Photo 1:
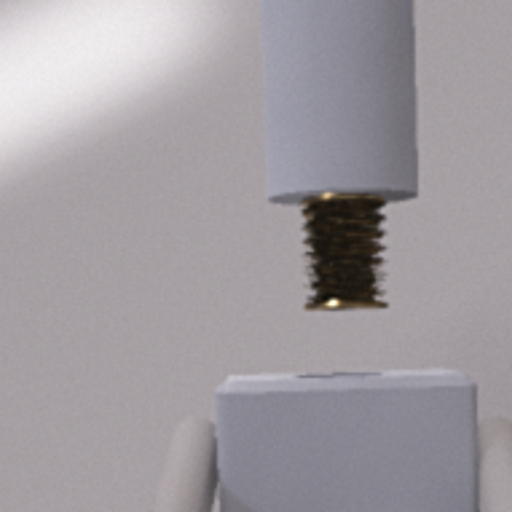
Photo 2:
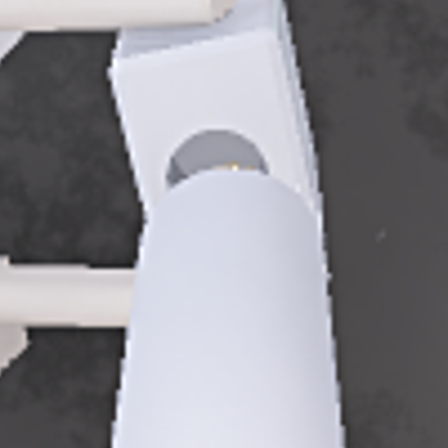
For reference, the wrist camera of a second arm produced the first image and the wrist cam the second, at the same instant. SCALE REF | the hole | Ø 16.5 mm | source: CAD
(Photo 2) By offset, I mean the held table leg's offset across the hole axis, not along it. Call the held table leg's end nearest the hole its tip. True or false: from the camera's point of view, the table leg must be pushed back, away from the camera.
False

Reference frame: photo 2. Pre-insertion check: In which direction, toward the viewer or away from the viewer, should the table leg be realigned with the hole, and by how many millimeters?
Toward the viewer, 1 mm

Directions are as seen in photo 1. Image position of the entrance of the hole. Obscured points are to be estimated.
(338,375)

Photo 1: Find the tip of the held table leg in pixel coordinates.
(346,309)

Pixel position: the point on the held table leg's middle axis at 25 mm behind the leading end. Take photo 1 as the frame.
(342,167)

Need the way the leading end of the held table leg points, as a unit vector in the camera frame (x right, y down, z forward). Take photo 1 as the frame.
[0.03, 0.99, 0.11]

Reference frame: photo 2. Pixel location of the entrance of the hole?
(217,179)

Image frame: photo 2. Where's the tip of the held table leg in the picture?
(232,211)

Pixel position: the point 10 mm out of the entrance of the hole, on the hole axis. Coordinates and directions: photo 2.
(216,199)

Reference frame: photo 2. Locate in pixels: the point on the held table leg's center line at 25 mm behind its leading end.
(231,269)

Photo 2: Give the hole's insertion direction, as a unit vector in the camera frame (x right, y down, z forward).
[-0.01, -0.47, 0.88]

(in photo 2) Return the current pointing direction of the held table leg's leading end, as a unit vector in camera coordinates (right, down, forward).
[-0.01, -0.47, 0.88]

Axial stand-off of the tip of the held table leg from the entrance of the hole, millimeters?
12 mm

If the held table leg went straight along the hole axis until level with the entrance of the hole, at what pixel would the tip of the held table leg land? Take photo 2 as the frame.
(233,187)

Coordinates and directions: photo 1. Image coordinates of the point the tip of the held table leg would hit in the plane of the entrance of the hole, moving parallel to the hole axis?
(347,374)
